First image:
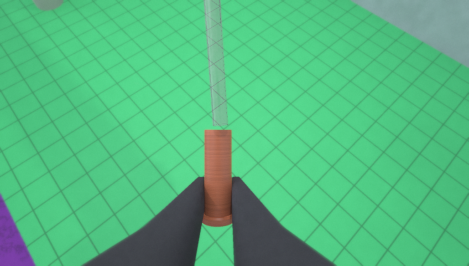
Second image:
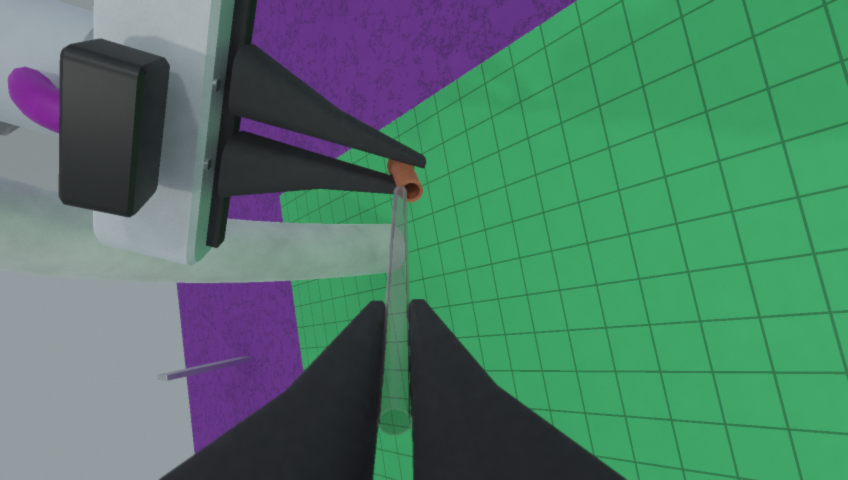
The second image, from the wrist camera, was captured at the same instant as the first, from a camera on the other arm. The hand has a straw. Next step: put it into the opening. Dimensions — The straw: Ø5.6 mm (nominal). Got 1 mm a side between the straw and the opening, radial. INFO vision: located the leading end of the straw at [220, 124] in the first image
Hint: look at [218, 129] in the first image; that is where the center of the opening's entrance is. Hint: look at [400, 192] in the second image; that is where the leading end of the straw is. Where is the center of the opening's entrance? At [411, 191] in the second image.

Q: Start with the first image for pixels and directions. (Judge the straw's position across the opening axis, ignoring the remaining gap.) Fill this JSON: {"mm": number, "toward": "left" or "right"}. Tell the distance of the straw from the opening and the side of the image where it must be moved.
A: {"mm": 1, "toward": "left"}
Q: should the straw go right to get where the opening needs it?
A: no
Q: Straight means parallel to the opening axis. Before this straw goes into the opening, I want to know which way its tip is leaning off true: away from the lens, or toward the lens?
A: Away from the lens
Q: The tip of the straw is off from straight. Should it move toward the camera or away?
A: toward
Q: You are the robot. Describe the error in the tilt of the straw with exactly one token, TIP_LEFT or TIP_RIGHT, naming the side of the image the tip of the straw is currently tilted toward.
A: TIP_RIGHT
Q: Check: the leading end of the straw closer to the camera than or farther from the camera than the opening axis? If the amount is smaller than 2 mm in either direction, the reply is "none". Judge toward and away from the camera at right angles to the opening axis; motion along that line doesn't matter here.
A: Closer
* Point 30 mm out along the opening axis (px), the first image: [217, 49]
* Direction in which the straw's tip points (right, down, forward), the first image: [0.06, 0.99, 0.16]
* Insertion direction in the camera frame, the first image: [0.00, 1.00, -0.01]
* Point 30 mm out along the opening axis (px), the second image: [423, 221]
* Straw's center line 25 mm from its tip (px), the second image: [399, 211]
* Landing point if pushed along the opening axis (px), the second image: [399, 191]
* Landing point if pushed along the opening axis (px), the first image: [220, 129]
